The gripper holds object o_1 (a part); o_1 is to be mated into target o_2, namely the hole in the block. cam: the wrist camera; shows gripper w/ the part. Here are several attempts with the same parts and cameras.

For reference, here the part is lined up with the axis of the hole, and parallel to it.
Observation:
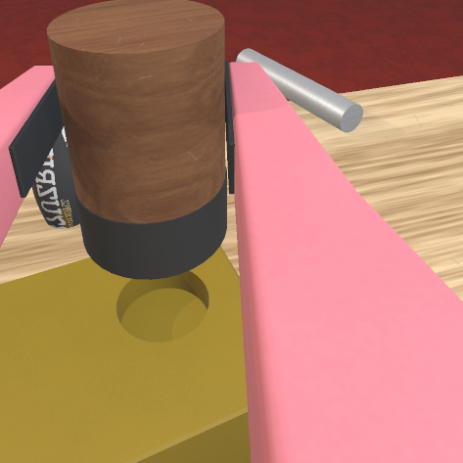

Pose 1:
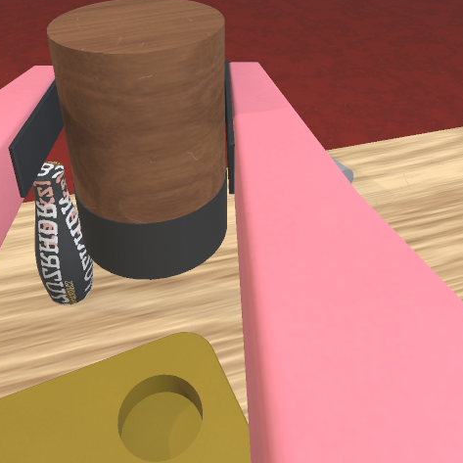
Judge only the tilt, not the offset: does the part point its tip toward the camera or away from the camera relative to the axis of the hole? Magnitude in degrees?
0°
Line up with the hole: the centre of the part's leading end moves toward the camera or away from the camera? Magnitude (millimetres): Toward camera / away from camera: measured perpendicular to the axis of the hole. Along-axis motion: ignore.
toward, 6 mm

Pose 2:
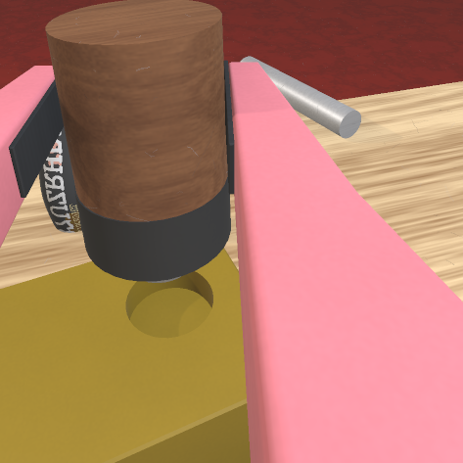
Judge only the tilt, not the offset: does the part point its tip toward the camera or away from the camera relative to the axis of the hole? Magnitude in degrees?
toward, 2°
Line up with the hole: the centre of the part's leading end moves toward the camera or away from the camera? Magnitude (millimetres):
away, 7 mm

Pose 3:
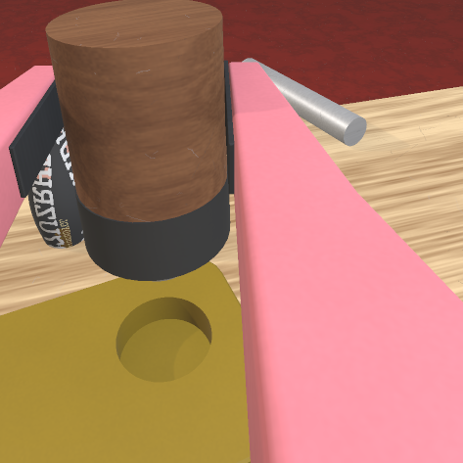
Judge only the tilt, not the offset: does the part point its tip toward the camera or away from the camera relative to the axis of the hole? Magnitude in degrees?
toward, 2°
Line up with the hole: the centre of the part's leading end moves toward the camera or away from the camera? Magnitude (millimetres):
toward, 5 mm

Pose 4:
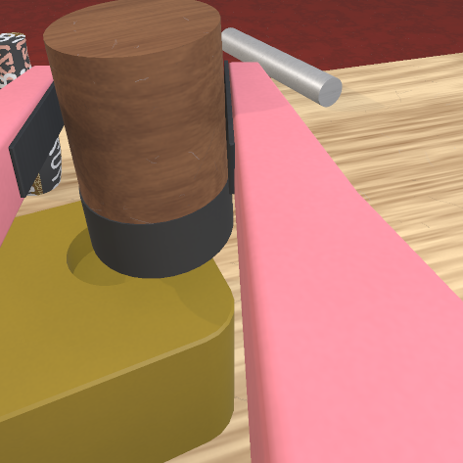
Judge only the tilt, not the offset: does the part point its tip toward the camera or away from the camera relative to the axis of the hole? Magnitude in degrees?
away, 1°
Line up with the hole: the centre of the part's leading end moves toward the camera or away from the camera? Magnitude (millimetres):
away, 7 mm

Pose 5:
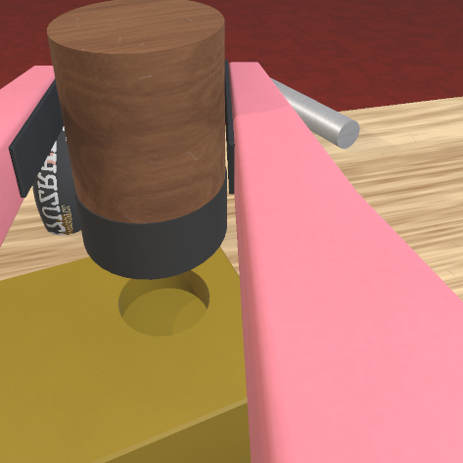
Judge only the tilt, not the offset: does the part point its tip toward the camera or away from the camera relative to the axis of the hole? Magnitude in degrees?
away, 3°
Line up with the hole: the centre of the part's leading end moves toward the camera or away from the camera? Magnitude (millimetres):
away, 3 mm

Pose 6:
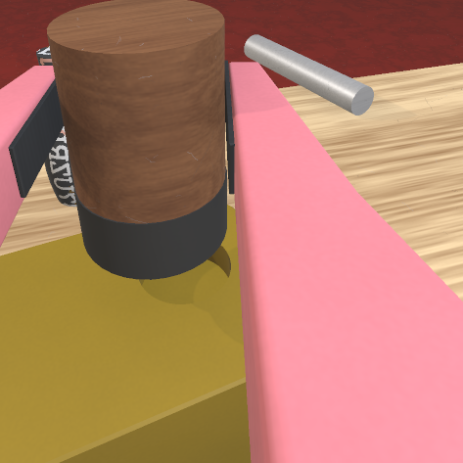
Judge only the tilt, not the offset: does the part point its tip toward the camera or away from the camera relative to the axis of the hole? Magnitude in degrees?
0°
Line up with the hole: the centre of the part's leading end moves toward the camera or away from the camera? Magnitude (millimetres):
away, 2 mm

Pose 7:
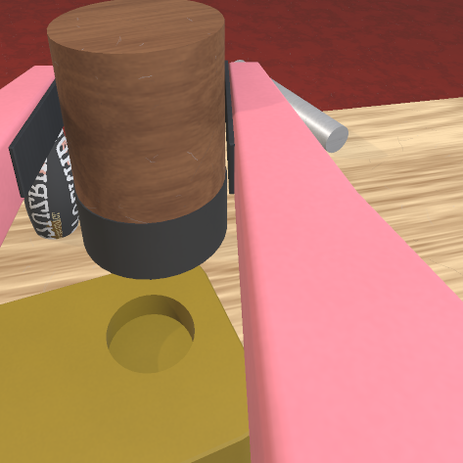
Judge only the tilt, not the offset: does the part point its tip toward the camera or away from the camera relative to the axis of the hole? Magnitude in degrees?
toward, 2°
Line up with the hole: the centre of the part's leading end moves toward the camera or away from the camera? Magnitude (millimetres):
0 mm
